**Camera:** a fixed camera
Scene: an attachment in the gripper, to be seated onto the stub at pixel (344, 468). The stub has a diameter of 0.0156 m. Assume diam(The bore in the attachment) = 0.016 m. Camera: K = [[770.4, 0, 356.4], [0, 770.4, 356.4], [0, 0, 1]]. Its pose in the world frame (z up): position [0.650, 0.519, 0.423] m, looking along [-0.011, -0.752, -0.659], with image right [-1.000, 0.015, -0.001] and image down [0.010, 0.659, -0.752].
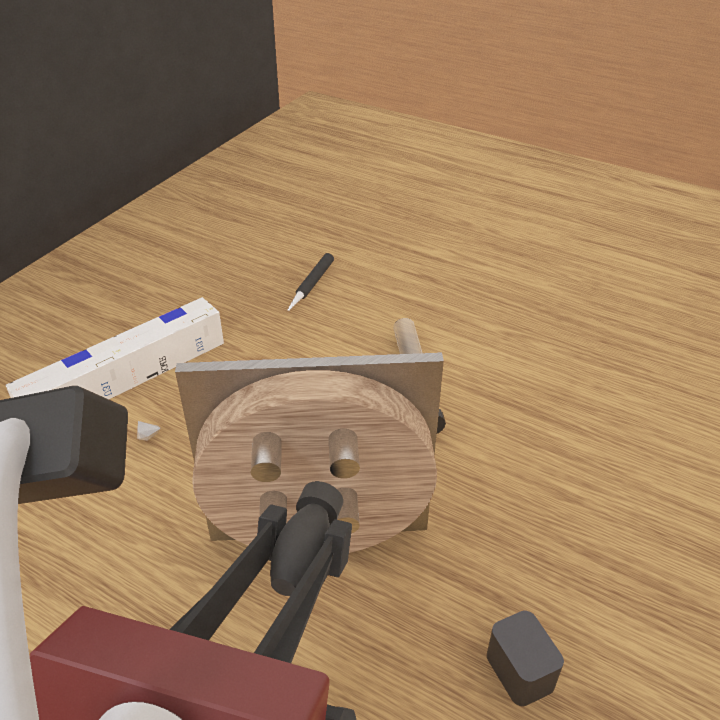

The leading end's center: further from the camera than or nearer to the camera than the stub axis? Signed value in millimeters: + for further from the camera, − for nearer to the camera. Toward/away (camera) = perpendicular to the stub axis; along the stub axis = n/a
13.9
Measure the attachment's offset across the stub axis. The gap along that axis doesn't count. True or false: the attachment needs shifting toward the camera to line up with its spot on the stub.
True
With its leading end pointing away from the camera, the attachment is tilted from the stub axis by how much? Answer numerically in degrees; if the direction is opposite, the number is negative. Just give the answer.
5
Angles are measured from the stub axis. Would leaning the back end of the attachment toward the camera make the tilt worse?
Yes
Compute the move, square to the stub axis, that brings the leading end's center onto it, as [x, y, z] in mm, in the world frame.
[-11.6, -0.5, 14.0]
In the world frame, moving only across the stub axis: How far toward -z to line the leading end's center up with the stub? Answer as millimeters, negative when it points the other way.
-14.0
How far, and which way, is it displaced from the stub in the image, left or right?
11.8 mm left
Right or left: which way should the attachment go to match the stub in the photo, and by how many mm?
Right, 11.8 mm
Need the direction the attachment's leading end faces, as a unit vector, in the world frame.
[-0.29, -0.95, -0.07]
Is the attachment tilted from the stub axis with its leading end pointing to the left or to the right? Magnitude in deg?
20 deg right
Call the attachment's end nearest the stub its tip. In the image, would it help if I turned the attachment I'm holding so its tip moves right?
No
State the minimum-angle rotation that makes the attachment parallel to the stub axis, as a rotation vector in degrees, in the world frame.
[-4, 0, 20]
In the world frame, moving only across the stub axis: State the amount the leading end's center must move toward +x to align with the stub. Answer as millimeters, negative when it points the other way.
-11.6
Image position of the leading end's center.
(323,496)
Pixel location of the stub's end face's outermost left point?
(329,469)
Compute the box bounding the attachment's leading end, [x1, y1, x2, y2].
[303, 480, 343, 511]
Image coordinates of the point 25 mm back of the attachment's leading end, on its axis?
(307,532)
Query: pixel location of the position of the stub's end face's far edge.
(345,478)
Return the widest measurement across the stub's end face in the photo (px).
30
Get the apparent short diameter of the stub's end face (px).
20
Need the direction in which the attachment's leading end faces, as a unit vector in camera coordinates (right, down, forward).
[0.28, -0.58, 0.77]
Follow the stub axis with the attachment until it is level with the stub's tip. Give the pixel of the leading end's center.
(323,487)
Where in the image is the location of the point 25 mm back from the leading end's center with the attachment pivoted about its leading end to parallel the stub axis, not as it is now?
(324,536)
